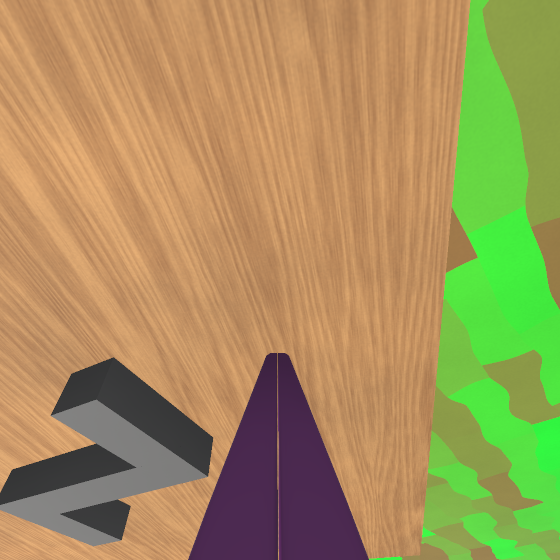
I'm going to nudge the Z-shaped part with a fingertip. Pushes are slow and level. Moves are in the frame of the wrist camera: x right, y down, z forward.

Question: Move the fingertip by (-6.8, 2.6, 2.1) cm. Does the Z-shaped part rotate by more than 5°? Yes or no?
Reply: Yes
